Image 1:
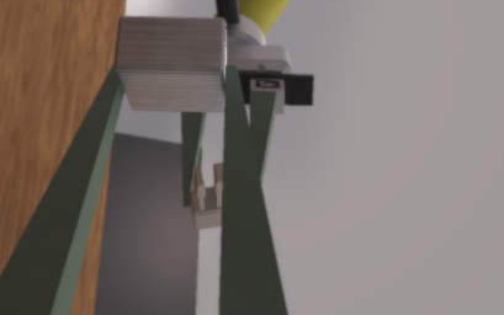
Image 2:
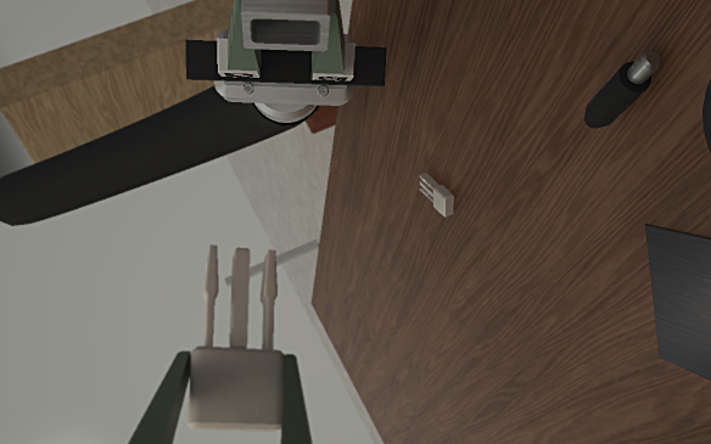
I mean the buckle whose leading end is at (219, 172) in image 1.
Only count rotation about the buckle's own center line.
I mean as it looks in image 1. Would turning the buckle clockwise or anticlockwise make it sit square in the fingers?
Clockwise
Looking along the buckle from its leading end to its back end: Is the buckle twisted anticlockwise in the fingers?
Yes
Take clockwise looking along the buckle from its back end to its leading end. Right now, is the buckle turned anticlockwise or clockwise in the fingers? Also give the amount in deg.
Clockwise, 10.6°
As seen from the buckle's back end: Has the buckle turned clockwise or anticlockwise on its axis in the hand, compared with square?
Clockwise
